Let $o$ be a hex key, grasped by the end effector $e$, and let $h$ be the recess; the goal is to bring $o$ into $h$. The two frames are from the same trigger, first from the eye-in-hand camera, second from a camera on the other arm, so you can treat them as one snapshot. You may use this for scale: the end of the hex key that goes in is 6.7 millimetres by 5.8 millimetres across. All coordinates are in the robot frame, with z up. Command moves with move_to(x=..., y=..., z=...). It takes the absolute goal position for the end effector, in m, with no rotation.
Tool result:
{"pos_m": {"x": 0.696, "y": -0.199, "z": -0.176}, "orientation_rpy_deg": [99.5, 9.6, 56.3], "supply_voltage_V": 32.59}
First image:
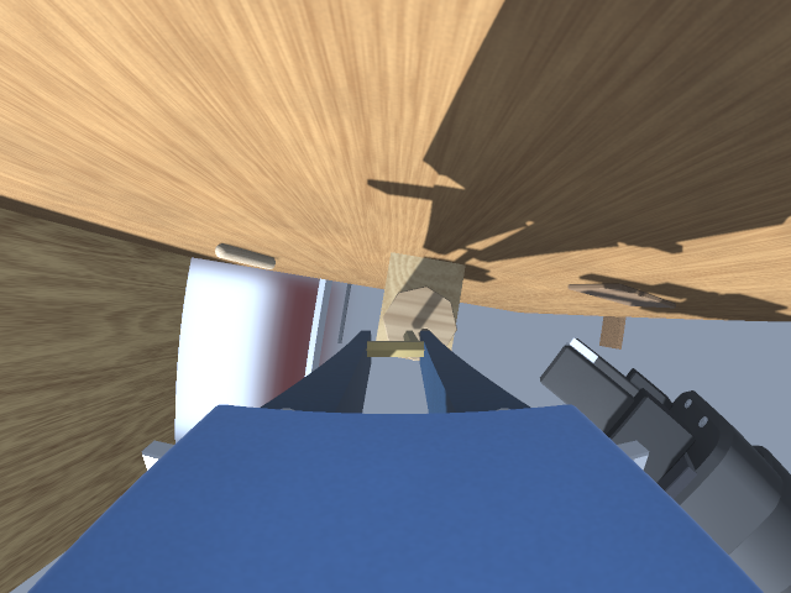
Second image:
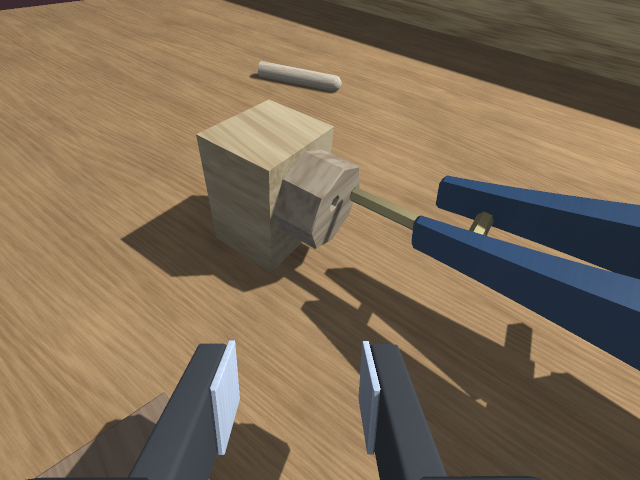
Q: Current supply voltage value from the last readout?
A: 32.59 V

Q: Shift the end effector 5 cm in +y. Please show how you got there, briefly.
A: Now at {"x": 0.696, "y": -0.199, "z": -0.176}
Move by {"x": 0.000, "y": 0.050, "z": 0.000}
x: 0.696 + 0.000 = 0.696
y: -0.199 + 0.050 = -0.149
z: -0.176 + 0.000 = -0.176
Answer: move_to(x=0.696, y=-0.149, z=-0.176)
